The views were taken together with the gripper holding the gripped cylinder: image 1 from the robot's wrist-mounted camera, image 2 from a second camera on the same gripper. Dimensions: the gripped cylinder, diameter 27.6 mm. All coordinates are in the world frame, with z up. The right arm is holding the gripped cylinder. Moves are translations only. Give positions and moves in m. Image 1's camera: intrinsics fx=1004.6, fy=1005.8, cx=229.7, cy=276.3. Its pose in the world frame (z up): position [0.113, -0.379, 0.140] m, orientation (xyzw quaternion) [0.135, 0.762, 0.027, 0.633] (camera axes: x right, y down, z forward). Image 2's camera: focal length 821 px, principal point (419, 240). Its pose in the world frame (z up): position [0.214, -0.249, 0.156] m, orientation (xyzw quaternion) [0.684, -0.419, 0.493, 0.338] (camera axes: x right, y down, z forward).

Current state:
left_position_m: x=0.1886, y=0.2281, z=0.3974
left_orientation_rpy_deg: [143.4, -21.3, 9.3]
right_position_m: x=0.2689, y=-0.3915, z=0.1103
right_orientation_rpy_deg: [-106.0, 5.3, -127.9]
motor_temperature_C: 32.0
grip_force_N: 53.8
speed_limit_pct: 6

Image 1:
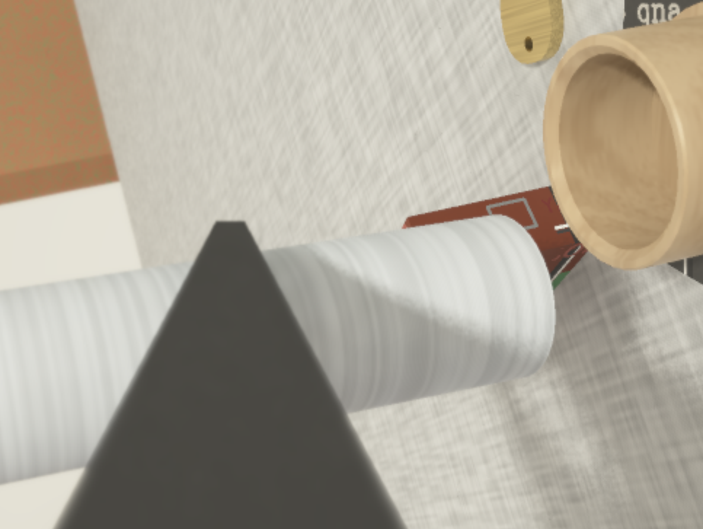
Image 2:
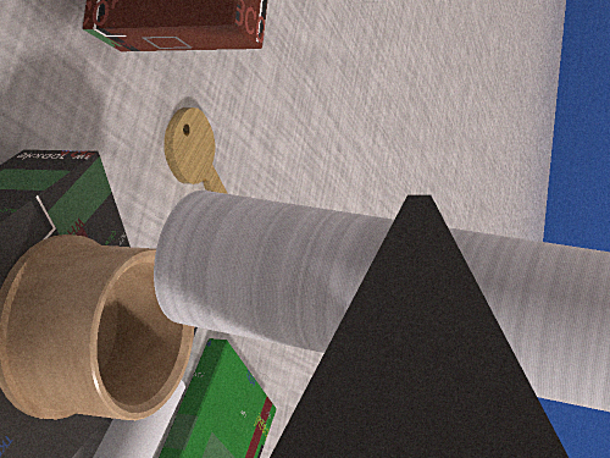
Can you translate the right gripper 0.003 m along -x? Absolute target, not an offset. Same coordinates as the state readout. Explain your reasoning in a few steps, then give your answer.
Now at x=0.2689, y=-0.3915, z=0.1103
Move by x=-0.0030, y=0.0000, z=0.0000
x: 0.2689 - 0.0030 = 0.2659
y: -0.3915 + 0.0000 = -0.3915
z: 0.1103 + 0.0000 = 0.1103
Answer: x=0.2659, y=-0.3915, z=0.1103
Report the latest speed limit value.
6%
